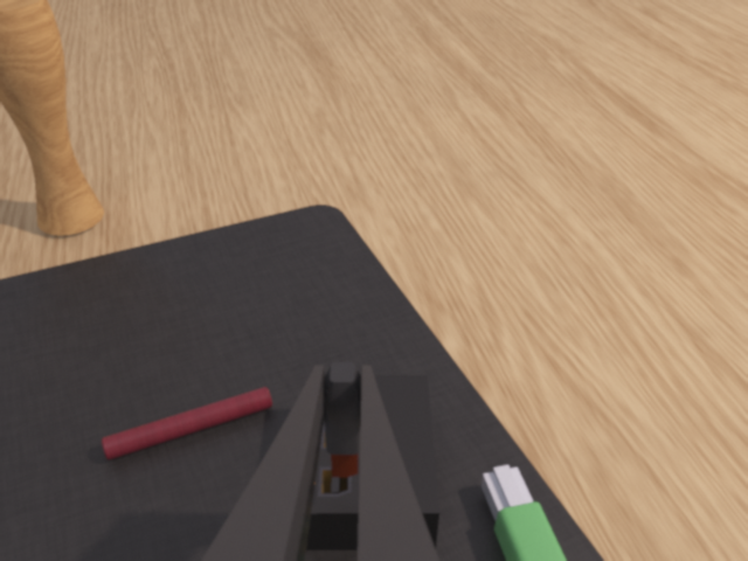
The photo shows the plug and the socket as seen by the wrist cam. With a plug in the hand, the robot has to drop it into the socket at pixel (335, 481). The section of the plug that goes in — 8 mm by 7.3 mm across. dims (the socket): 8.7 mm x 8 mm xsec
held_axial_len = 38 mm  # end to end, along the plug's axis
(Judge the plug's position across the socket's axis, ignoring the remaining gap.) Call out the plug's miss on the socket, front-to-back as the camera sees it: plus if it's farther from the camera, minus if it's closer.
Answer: -6 mm
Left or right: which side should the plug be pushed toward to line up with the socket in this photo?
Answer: left
